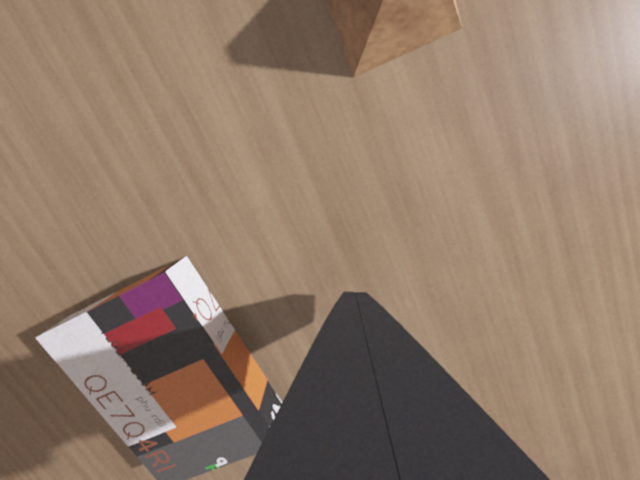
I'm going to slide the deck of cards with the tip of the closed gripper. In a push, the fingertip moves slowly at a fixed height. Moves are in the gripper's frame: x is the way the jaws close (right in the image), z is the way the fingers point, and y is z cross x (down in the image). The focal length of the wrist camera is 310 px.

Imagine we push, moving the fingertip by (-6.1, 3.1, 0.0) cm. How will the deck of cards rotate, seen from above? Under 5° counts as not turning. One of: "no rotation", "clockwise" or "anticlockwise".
no rotation
